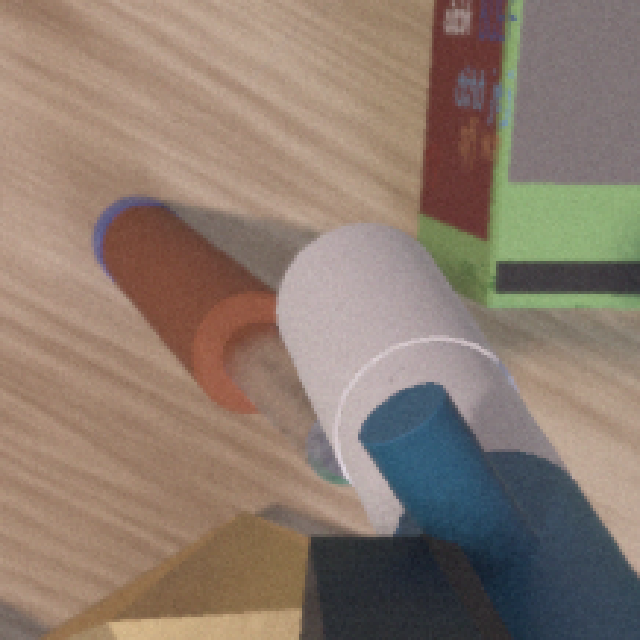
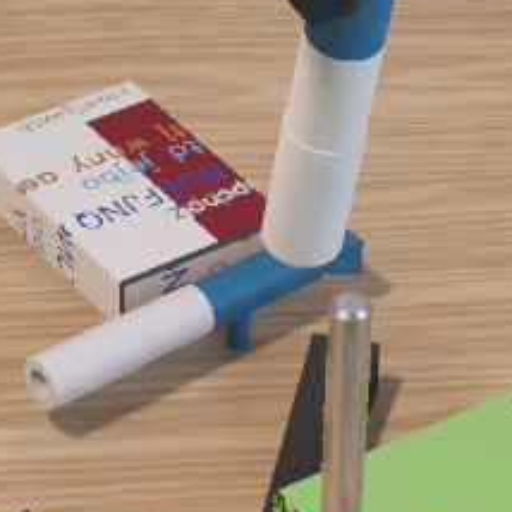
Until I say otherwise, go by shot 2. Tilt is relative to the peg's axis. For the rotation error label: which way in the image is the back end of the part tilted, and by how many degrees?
Right, 7°
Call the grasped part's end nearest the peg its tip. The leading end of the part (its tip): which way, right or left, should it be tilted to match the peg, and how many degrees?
Right, 7°
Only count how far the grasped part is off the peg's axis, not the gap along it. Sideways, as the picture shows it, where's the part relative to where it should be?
Too far left
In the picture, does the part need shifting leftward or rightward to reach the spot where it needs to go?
It needs shifting rightward.
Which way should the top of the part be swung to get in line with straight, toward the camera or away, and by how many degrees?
Away from the camera, 9°
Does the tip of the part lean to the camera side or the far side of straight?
It leans to the far side, by 9°.
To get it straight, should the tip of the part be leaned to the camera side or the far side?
Lean it 9° to the camera side.
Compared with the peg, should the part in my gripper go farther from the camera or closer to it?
It should go closer to the camera.
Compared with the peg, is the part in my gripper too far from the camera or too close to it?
It's too far from the camera.
